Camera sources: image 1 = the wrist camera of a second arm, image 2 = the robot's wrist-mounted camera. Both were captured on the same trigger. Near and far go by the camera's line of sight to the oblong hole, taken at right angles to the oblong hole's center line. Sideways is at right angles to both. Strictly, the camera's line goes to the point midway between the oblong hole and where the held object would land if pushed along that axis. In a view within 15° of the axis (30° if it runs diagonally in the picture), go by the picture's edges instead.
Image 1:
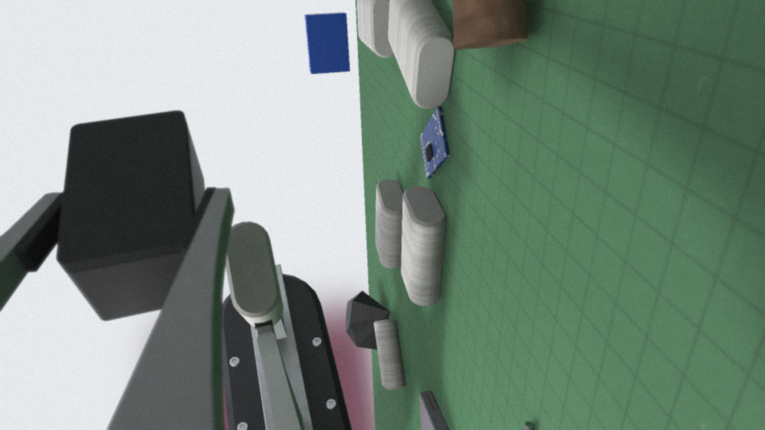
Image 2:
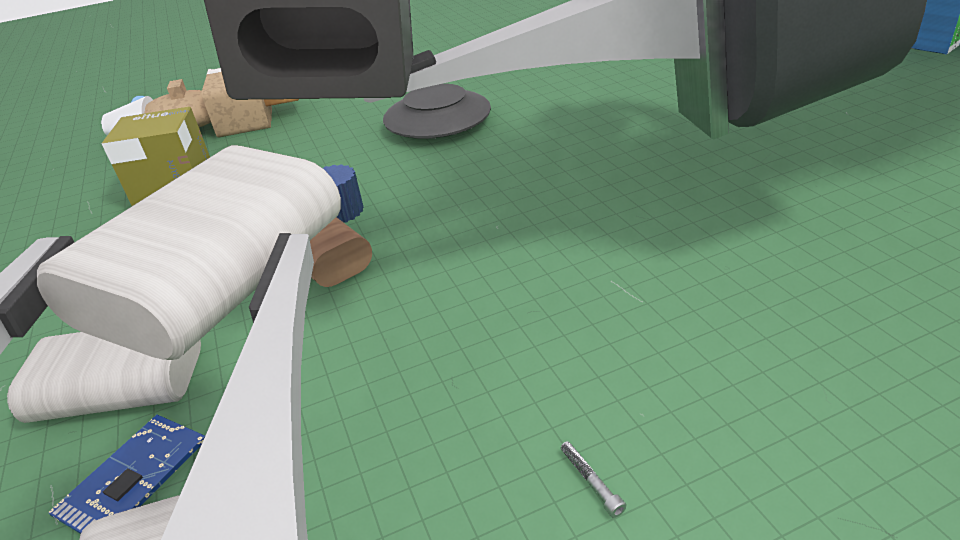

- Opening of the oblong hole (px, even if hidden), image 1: x=157, y=240
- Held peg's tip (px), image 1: x=250, y=267
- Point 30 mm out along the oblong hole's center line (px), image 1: x=184, y=299
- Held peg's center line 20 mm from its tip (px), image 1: x=255, y=278
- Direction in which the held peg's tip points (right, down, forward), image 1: [0.15, -0.28, -0.95]
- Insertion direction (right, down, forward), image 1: [0.05, -0.63, -0.77]
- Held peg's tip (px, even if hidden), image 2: x=281, y=181
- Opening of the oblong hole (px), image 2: x=308, y=43
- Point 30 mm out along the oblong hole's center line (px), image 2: x=276, y=95
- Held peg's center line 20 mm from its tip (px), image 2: x=217, y=230
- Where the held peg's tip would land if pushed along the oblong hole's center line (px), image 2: x=306, y=129
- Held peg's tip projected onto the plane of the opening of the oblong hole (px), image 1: x=237, y=214
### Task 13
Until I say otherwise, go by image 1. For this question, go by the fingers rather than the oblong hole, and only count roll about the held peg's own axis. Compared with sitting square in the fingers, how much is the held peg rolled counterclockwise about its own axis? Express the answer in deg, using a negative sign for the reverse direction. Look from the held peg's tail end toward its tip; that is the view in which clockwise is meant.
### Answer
0.0
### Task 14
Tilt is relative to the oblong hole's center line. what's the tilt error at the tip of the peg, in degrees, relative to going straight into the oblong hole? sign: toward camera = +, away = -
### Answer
+23.4°
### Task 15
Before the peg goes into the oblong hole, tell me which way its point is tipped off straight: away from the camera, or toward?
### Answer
Toward
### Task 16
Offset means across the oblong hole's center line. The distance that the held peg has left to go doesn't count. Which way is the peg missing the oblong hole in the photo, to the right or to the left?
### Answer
It's missing it to the right.
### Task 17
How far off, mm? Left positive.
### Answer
-21 mm
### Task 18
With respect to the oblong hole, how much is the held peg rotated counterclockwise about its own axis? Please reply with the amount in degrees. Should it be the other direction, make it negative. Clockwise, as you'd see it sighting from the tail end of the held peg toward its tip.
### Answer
0.0
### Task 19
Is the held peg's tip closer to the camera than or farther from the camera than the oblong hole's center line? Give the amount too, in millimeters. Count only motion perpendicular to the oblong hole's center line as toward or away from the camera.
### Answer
0 mm
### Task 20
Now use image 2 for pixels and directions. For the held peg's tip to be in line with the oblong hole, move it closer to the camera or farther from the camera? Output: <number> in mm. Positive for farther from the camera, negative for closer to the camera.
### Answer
-19
